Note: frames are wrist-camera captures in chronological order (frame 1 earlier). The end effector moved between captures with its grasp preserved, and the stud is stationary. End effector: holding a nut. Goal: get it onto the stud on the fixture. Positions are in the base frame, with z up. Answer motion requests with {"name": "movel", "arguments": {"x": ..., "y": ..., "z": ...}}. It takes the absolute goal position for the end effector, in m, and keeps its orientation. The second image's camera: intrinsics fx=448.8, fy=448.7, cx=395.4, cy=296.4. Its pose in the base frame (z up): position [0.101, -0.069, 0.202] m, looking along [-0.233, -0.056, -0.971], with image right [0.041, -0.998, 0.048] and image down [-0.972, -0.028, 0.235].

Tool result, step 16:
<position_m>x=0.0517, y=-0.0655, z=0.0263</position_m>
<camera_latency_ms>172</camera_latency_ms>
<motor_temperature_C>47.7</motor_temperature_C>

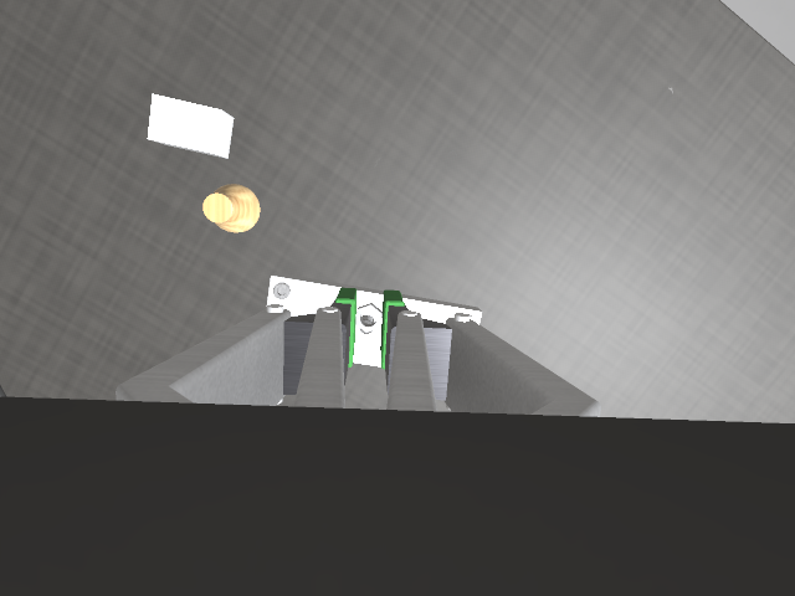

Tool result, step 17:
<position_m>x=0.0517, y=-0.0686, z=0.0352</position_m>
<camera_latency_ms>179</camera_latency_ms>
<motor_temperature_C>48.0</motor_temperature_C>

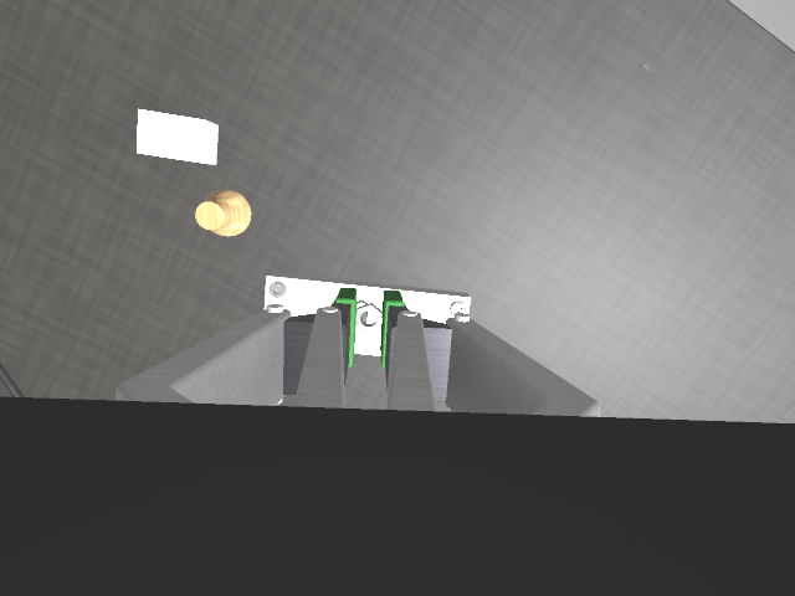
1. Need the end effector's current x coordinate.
0.0517 m

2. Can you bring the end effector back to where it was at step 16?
{"name": "movel", "arguments": {"x": 0.0517, "y": -0.0655, "z": 0.0263}}

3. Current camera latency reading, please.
179 ms
